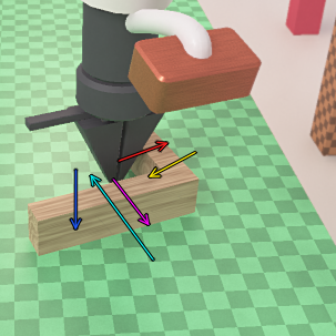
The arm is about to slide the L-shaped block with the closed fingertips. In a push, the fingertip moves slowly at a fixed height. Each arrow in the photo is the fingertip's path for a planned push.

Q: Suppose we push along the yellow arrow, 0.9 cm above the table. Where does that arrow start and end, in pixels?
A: From [195, 152] to [150, 176]

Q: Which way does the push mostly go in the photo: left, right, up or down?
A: left

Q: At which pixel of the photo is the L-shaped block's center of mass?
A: [127, 182]

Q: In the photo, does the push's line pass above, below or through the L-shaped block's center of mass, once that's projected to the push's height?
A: Through it

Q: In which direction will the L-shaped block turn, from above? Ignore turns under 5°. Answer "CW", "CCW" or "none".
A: none
